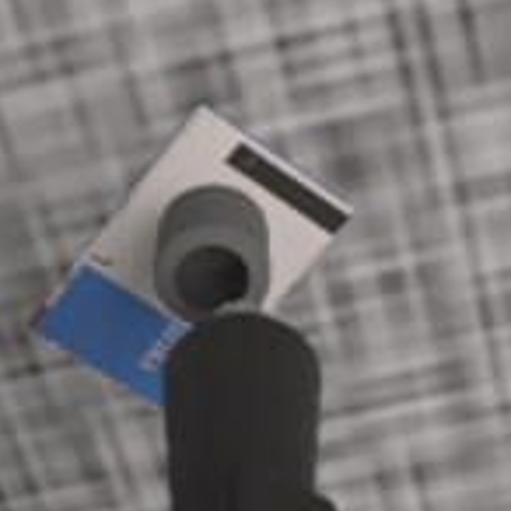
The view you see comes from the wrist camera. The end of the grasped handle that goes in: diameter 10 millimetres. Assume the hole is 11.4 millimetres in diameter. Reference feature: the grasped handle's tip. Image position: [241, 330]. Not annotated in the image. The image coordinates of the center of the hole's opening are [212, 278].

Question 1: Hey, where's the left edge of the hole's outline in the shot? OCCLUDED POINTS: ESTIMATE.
[173, 278]

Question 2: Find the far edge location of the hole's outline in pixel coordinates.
[211, 312]

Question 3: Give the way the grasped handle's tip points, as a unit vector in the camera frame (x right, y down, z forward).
[0.00, -0.52, 0.86]

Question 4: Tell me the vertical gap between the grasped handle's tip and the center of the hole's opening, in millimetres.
12.0

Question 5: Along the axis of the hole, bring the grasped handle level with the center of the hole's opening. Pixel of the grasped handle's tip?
[240, 289]

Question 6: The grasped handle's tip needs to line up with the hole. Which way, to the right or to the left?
Left

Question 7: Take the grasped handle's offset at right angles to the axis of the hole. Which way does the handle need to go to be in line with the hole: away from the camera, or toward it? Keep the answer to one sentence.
It needs to go toward the camera.

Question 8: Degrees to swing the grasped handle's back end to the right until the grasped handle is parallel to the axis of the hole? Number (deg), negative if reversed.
0.0

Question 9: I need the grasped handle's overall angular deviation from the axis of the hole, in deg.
0.0
